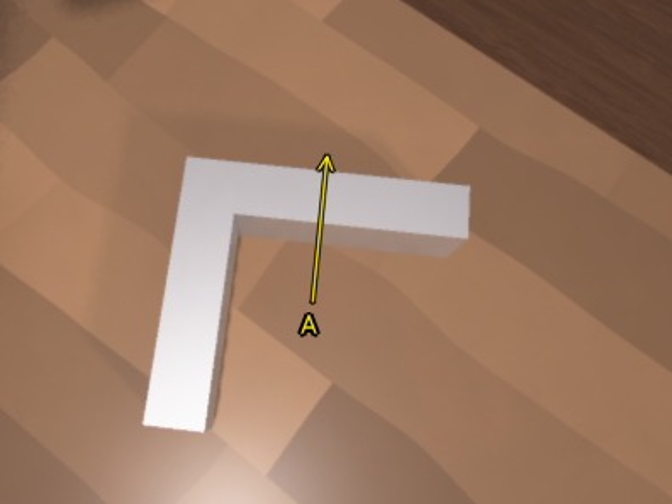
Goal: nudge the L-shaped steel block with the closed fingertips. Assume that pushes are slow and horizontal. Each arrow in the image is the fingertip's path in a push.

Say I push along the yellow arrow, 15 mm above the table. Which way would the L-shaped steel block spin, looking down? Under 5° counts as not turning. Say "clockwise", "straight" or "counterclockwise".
counterclockwise
